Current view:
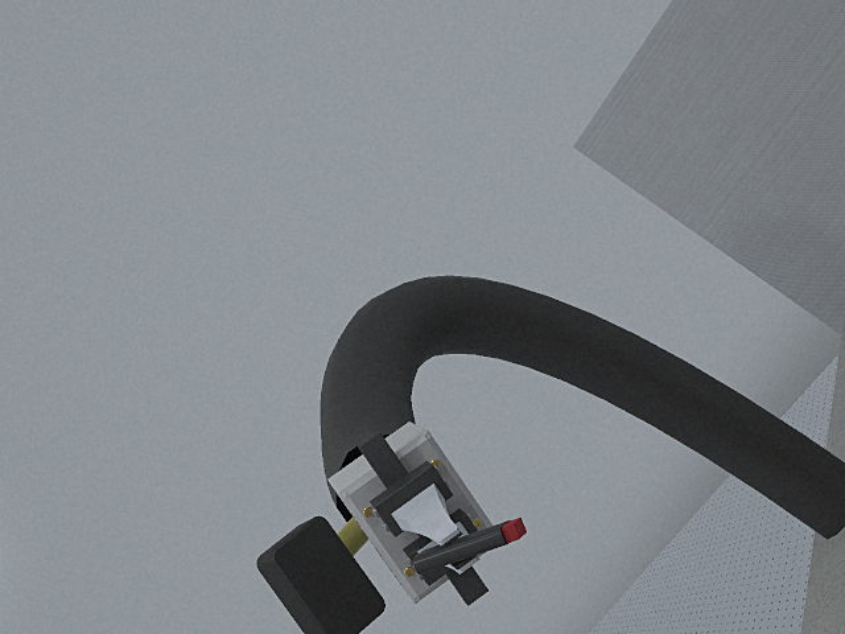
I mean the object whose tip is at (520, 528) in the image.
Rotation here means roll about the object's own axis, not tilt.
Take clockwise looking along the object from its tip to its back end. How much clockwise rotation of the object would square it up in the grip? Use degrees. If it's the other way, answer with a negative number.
-11

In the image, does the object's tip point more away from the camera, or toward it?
toward

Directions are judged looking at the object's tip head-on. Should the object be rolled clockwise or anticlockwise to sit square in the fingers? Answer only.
anticlockwise

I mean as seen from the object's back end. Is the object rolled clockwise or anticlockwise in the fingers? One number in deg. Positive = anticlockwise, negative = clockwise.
11
